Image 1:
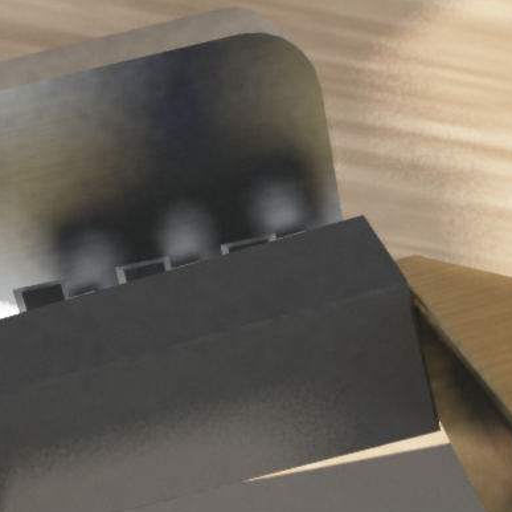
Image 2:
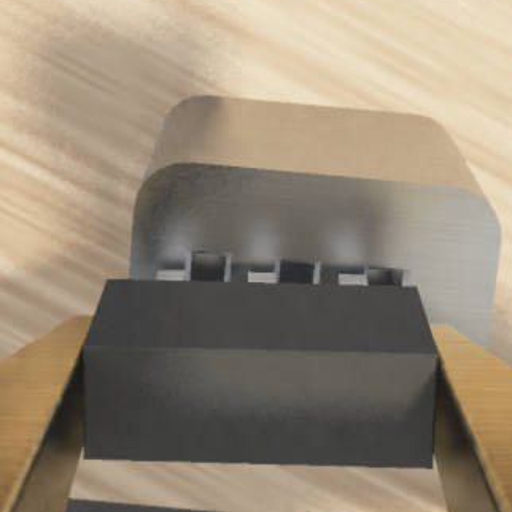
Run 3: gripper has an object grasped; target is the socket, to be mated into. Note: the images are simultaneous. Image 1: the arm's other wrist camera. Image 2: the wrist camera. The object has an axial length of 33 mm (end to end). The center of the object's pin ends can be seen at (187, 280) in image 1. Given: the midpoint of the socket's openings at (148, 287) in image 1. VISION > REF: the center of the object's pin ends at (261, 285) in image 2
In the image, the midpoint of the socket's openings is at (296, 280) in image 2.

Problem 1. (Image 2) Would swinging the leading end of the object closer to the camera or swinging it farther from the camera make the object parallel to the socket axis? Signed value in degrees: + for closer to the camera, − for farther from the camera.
0
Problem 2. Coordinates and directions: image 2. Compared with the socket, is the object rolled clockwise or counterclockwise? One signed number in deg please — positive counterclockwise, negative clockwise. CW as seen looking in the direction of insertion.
4
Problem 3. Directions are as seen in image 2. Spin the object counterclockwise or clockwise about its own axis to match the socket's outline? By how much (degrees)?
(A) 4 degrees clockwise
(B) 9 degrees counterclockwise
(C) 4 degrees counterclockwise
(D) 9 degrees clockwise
A
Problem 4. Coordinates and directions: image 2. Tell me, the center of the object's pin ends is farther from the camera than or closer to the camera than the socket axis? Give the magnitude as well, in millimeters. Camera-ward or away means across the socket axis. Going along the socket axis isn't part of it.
0 mm
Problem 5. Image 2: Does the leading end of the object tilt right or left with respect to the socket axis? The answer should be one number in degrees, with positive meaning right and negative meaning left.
0
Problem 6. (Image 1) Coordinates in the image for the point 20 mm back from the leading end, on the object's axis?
(189, 354)
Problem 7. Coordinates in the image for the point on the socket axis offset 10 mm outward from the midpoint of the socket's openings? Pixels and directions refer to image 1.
(145, 320)
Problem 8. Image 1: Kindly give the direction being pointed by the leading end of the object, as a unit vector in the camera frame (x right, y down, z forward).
[0.02, -0.37, 0.93]
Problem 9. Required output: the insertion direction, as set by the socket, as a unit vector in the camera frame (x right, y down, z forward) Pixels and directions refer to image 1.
[0.02, -0.37, 0.93]
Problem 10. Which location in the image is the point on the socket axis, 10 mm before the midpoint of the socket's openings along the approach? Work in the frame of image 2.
(297, 311)
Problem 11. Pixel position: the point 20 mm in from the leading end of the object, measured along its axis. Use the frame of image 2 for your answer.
(260, 353)
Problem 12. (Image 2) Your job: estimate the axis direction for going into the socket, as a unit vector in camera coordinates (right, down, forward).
[0.02, -0.17, 0.99]
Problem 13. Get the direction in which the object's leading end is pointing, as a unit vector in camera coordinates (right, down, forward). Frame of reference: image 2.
[0.02, -0.17, 0.99]
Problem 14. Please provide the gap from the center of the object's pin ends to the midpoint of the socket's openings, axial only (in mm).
2
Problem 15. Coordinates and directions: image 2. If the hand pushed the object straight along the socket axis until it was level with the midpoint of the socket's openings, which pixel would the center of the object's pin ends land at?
(261, 280)
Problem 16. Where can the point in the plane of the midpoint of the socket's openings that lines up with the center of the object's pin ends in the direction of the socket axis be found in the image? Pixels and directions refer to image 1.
(187, 275)
